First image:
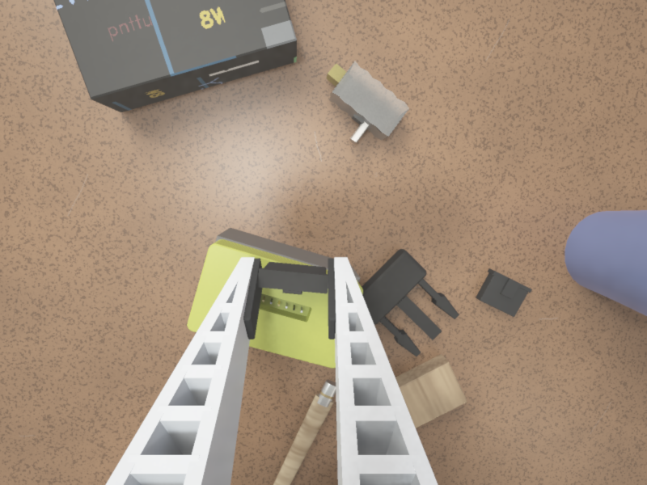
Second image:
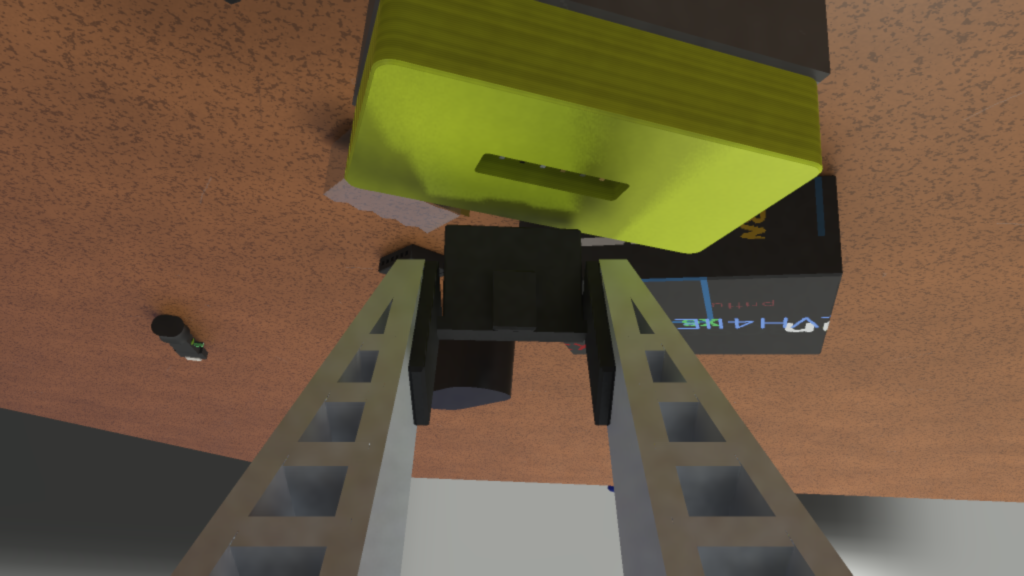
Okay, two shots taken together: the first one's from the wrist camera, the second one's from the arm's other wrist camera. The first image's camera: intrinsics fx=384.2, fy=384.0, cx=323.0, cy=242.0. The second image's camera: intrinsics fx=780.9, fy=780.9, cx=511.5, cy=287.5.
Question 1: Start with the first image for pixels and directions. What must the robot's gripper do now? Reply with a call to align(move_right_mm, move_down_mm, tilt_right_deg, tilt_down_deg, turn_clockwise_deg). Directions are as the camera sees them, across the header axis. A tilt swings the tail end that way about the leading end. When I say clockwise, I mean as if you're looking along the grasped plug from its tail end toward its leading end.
align(-5.5, 14.2, 4, 2, 12)
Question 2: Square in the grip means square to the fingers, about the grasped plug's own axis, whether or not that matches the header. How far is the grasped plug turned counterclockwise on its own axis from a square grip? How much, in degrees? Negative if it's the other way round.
-6
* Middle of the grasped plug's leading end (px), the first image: (296, 271)
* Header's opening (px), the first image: (282, 307)
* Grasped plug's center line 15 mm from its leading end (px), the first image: (293, 280)
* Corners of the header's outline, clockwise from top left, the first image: (256, 292), (312, 307), (307, 322), (252, 307)
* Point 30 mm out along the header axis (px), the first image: (279, 338)
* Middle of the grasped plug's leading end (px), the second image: (512, 232)
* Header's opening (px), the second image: (552, 178)
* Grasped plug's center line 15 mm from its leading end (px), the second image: (512, 325)
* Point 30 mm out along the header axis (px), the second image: (539, 388)
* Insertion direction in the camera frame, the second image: [0.07, -0.94, 0.33]
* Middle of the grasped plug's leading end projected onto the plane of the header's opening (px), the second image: (513, 217)
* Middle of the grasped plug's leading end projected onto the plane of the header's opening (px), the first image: (296, 270)
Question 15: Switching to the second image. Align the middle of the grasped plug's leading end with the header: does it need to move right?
Yes
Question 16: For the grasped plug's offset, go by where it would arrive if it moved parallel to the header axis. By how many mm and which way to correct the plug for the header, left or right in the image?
5 mm right
